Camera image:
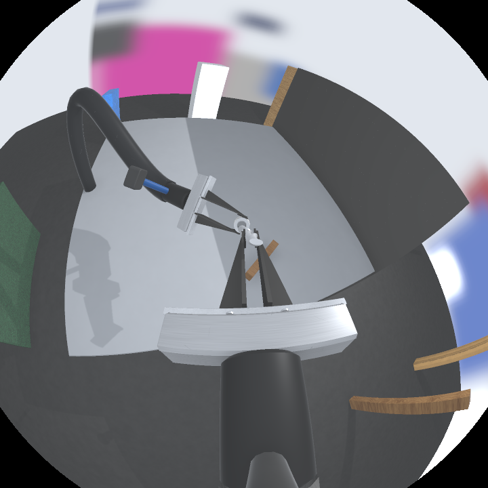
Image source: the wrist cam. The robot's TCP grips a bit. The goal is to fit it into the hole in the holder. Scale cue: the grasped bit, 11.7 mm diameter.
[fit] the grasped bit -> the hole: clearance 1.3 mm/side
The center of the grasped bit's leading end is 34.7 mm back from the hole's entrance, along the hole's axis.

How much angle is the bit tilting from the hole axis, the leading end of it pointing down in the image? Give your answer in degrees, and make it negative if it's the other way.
+0.3

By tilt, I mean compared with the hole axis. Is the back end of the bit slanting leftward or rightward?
It slants rightward.

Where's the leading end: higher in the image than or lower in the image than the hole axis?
lower

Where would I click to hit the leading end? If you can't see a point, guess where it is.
[241, 229]

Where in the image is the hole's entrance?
[241, 225]

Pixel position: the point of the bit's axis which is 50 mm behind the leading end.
[246, 232]

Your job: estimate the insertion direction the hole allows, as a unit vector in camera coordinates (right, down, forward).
[-0.01, -0.17, 0.99]

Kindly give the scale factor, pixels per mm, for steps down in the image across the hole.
0.6

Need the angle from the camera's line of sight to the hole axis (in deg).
4.1°

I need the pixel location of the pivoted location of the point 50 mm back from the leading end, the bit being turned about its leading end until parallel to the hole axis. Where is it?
[241, 233]

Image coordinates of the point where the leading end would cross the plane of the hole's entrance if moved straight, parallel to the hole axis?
[241, 227]

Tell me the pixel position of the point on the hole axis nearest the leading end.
[241, 227]
